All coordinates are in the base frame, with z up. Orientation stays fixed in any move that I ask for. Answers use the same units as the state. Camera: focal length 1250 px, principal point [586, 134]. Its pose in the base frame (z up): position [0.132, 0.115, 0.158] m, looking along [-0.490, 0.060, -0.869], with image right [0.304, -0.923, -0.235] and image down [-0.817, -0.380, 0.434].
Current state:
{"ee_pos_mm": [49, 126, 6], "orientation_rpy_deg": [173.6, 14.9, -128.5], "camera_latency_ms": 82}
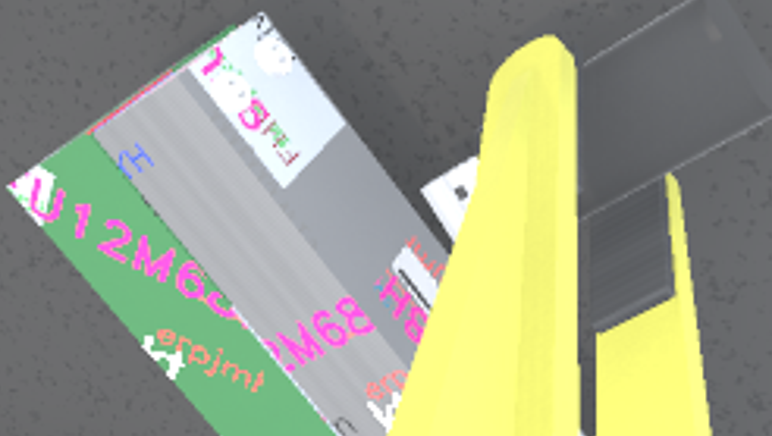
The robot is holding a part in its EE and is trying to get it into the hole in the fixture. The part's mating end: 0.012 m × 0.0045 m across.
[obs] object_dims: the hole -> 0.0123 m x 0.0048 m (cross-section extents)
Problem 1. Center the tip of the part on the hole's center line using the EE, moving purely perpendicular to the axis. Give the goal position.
[47, 123, 18]

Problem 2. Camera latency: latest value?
82 ms
